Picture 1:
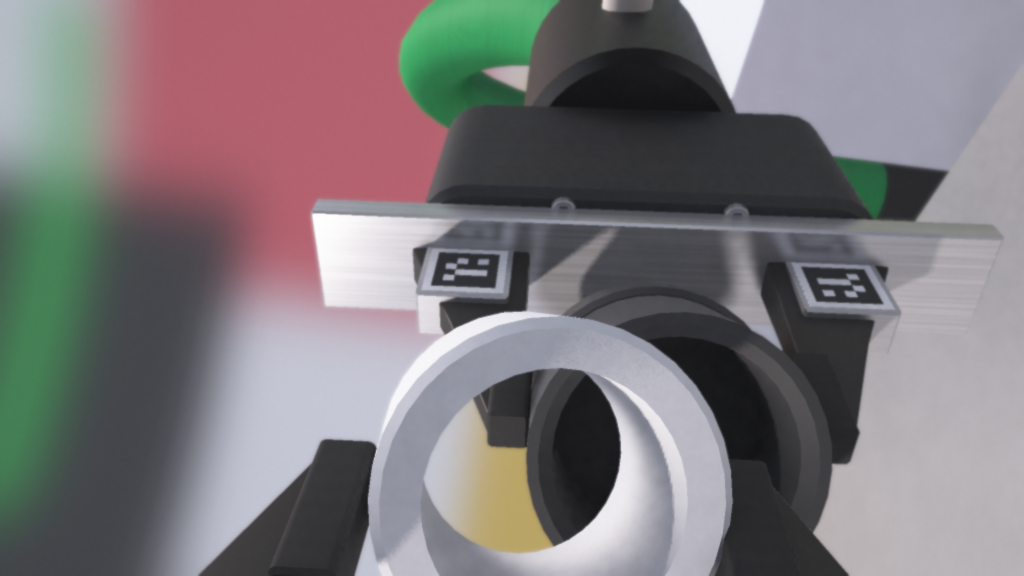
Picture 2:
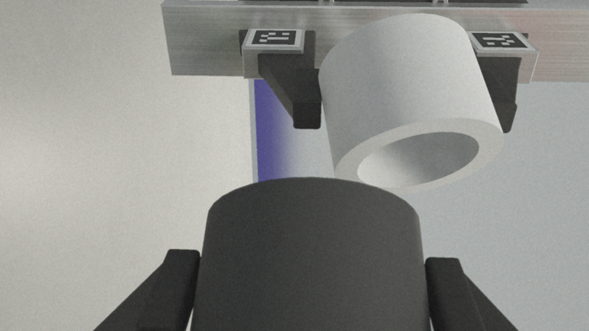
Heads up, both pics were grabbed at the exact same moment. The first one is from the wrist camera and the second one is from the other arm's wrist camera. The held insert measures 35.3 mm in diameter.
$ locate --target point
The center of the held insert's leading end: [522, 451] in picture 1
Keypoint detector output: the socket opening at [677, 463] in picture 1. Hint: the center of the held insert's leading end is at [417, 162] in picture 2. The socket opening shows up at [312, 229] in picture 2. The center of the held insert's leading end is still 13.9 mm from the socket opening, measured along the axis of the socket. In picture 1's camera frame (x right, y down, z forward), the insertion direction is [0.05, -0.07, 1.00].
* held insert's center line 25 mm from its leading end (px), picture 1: [554, 500]
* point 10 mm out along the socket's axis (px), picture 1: [689, 485]
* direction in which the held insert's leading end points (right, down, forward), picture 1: [-0.11, 0.01, 0.99]
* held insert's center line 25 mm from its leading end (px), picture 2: [392, 68]
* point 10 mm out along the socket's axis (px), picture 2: [313, 186]
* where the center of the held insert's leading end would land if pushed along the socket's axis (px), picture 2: [423, 223]
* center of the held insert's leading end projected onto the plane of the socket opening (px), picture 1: [525, 424]

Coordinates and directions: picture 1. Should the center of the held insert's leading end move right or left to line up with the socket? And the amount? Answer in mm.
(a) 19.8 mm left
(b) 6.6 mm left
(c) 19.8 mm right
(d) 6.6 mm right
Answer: c

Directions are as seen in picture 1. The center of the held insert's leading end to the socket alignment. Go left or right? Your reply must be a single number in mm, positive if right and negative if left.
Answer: 19.8

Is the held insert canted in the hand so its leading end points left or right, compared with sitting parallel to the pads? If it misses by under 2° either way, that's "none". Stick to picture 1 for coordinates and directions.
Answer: left

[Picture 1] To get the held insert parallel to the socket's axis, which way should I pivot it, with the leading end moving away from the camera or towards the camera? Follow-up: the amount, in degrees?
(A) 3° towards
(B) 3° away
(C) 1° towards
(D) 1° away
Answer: A

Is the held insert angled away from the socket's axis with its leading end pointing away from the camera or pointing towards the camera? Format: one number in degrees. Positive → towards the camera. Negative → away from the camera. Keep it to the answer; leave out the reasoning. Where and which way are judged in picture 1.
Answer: -3

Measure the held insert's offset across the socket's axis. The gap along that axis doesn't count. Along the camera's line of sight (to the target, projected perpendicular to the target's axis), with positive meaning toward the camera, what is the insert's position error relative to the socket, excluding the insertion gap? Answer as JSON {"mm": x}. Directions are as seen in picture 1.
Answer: {"mm": 10.2}

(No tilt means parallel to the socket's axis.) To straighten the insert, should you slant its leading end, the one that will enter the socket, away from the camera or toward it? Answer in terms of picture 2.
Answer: toward

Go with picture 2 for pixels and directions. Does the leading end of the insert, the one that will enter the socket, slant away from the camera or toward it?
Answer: away
